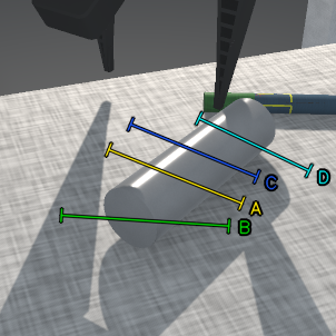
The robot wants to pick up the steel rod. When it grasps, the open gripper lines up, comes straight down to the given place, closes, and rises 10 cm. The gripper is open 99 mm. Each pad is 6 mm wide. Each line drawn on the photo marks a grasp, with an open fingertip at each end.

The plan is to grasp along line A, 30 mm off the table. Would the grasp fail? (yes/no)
yes
